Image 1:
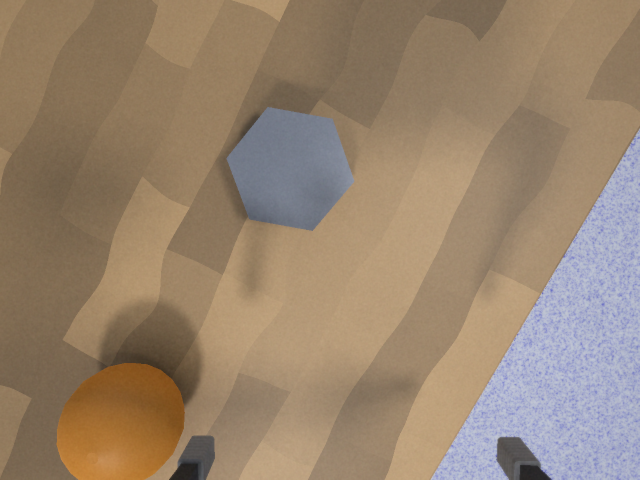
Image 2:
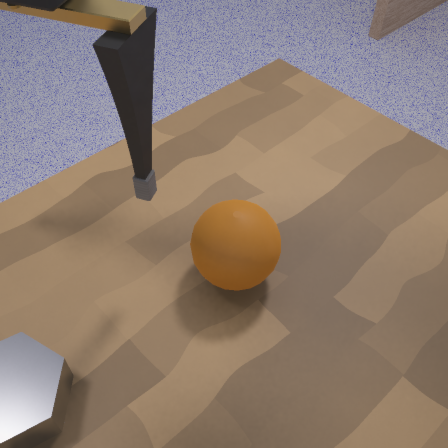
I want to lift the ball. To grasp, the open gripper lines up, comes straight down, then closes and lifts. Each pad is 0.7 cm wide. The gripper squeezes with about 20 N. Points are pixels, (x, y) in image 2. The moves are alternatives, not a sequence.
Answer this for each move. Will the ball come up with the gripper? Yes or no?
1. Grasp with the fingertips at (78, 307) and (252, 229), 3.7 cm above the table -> No
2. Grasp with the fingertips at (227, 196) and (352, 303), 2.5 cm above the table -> No
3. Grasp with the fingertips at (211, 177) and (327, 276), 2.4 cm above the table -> No
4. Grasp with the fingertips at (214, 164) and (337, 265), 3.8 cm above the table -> No
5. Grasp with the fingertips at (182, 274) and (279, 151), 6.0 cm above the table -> No
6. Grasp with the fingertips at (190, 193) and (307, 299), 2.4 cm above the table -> Yes
